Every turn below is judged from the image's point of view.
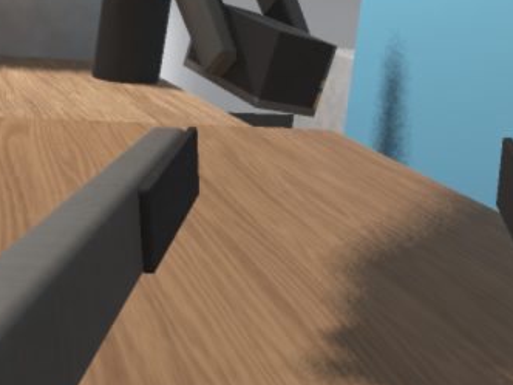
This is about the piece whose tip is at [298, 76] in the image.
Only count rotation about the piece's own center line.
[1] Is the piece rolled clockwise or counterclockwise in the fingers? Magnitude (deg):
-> clockwise, 5°
